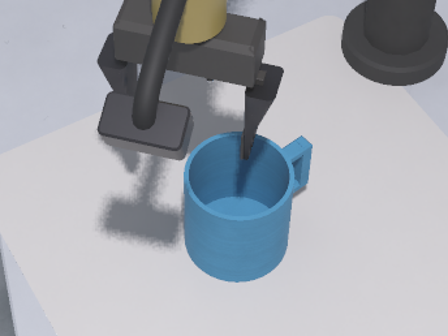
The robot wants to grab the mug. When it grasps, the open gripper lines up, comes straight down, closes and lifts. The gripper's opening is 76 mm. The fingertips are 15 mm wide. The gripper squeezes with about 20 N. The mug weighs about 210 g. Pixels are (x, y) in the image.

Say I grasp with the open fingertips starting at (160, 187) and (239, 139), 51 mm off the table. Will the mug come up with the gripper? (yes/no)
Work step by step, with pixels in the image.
Way in: clear.
The fingers overlap it by 32 mm from their tips.
They meet a corner or a slope.
That's too steep for friction to hold.
Answer: no
